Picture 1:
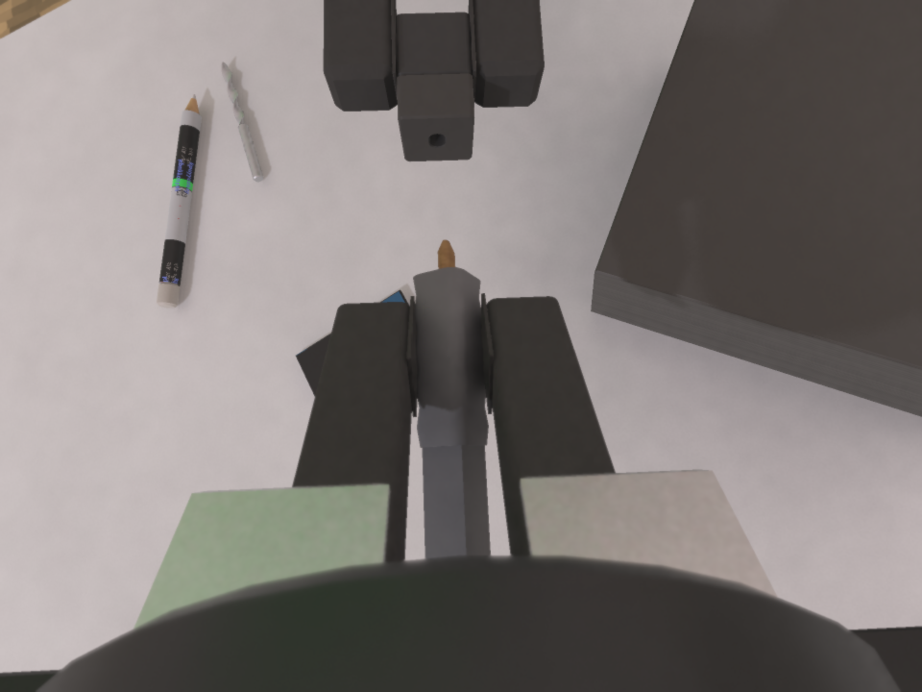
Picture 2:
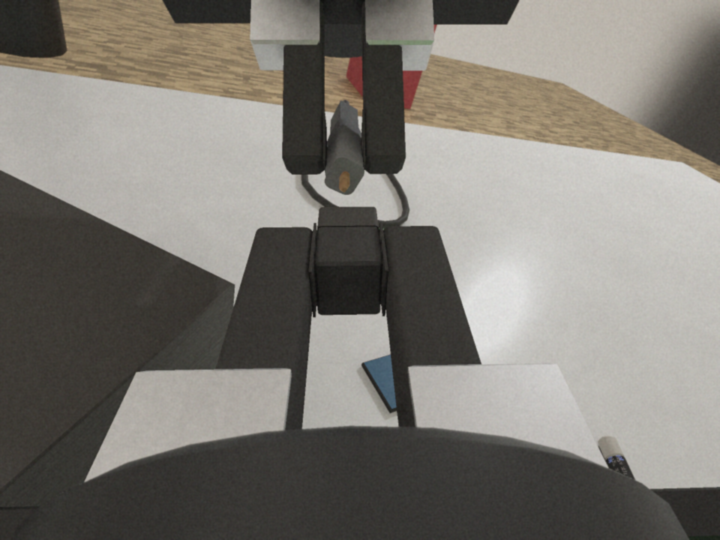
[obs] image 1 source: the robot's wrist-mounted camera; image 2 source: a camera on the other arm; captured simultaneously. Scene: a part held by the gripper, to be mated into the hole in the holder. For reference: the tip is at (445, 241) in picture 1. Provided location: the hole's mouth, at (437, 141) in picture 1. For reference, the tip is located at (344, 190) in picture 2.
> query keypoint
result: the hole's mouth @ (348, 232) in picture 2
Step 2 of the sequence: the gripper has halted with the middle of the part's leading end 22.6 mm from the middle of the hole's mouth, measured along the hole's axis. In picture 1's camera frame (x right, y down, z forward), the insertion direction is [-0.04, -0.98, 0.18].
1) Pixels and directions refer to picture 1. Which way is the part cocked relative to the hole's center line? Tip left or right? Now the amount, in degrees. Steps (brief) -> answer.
Tip at (445, 241)
50 mm back along its center line: (456, 498)
If it were straight, that would be at (455, 497)
The difference has a component of 0.6 px right
At about 5.46 px/mm, that's 0.6 / 5.46 = 0.1 mm
Its back end leans asin(0.1 / 50) = 0° that way
Answer: 0°

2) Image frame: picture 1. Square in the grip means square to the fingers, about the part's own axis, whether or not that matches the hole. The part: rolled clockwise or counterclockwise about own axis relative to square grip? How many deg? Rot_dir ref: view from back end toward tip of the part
29° counterclockwise

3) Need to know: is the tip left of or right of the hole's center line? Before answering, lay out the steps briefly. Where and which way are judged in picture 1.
Tip at (445, 241), hole at (437, 141)
Gap along the axis ≈ 22.6 mm
Pushed straight in, it lands at (441, 139)
Its miss has a component of 4.6 px right
Scale that way ≈ 4.75 px/mm
Offset = 4.6 / 4.75 = 1.0 mm
Answer: right

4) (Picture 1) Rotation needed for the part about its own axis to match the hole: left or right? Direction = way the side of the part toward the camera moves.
right

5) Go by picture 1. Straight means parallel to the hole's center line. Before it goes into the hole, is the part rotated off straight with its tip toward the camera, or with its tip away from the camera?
It's rotated with its tip away from the camera.

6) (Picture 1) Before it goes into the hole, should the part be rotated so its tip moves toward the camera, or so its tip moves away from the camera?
It should be rotated so its tip moves toward the camera.
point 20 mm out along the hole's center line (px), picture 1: (440, 230)
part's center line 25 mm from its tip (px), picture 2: (344, 153)
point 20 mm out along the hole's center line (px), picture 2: (347, 196)
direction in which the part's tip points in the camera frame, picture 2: [0.03, 0.67, -0.74]
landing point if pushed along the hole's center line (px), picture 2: (344, 230)

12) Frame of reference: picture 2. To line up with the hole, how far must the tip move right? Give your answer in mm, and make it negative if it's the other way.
1.0

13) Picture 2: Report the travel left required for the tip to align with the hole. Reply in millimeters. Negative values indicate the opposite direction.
-1.0
